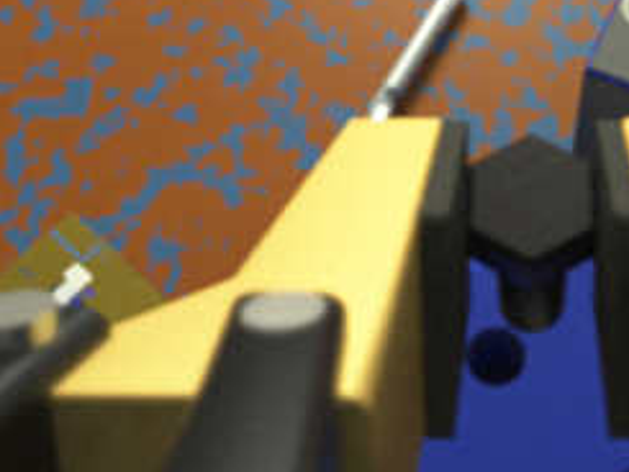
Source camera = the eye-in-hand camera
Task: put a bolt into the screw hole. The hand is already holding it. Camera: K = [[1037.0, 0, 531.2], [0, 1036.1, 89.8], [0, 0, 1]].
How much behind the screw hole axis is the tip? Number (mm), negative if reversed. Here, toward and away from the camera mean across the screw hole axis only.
-0.7

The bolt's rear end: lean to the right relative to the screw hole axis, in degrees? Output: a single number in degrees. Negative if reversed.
-2

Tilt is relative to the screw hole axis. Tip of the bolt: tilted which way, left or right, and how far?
2° to the right
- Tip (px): (531, 302)
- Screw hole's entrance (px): (495, 356)
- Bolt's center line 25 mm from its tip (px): (531, 207)
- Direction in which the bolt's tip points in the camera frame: [0.00, 0.53, 0.85]
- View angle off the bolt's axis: 21 degrees
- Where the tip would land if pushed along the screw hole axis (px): (525, 362)
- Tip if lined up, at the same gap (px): (497, 294)
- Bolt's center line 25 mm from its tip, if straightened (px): (541, 206)
